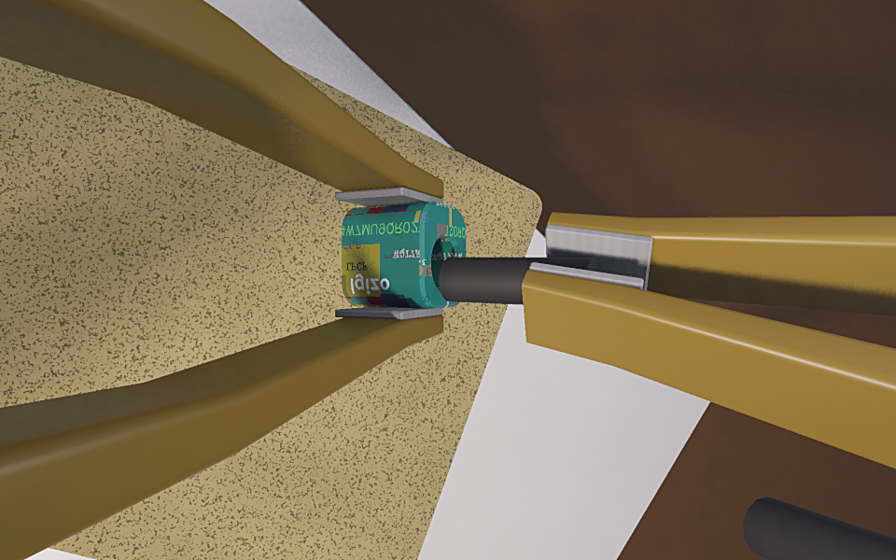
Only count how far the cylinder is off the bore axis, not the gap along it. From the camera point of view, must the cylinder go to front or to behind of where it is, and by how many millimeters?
To behind, 3 mm
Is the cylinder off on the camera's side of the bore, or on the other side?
the camera's side
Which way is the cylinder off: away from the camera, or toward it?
toward
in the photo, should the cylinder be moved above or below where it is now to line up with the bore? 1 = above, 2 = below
1
